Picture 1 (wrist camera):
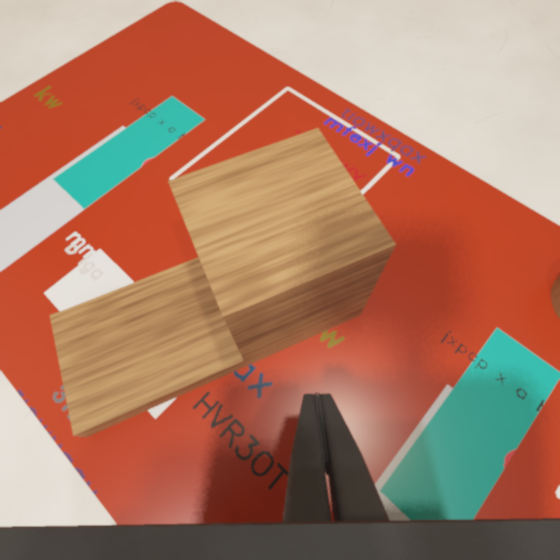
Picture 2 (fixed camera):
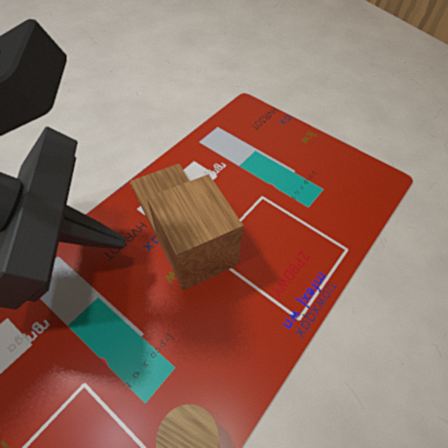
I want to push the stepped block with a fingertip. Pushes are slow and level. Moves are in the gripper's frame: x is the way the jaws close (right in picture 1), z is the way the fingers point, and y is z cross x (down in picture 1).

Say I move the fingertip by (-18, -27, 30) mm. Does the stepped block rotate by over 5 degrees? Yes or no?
No
